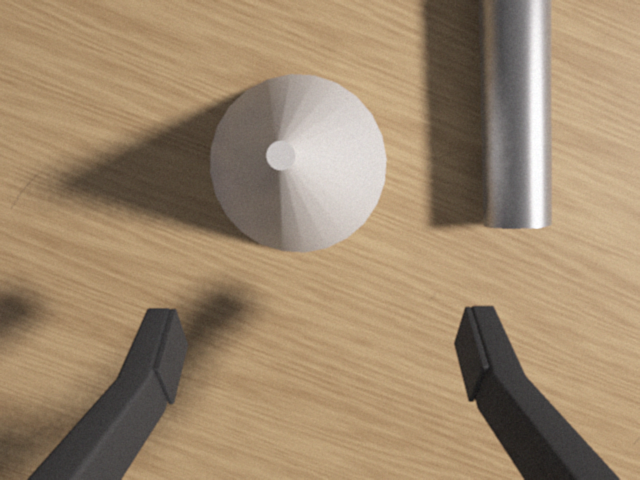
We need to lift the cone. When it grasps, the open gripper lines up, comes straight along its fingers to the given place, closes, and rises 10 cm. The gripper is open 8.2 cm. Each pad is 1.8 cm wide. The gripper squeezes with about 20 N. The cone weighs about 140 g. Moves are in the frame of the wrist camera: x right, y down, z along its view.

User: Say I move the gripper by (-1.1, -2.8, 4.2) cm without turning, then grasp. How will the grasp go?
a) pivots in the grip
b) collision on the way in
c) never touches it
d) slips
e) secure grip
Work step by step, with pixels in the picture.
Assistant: Open fingertips: (185, 234) and (397, 233)
Their height above the table: 2.6 cm
Way in: clear.
The fingers overlap it by 0.8 cm from their tips.
They meet a corner or a slope.
That's too steep for friction to hold.
Answer: d

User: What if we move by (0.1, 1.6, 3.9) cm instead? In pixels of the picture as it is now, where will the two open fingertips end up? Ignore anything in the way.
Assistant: (215, 350) and (431, 348)

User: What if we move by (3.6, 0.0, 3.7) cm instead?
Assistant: (308, 308) and (527, 307)

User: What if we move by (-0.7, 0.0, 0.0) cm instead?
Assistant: (158, 327) and (434, 325)
